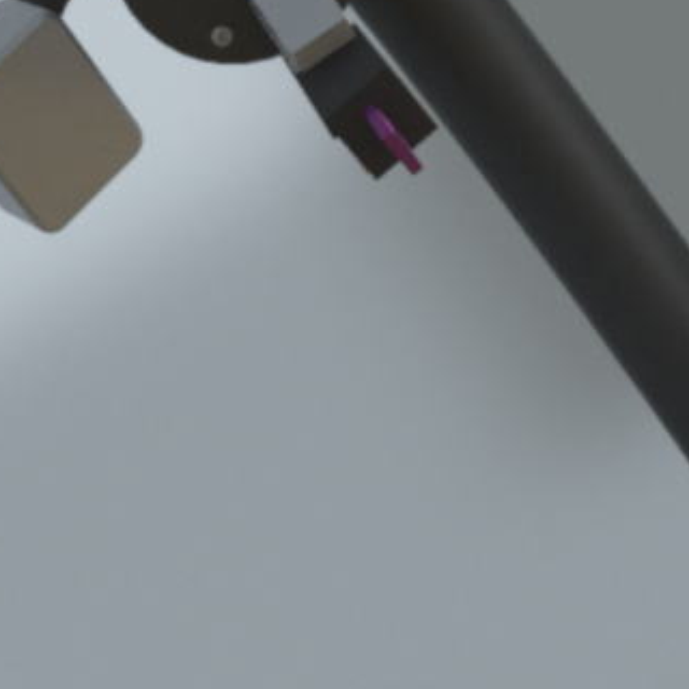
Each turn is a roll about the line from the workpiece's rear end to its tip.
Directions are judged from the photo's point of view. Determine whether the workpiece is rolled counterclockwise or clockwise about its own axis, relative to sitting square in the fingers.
Counterclockwise
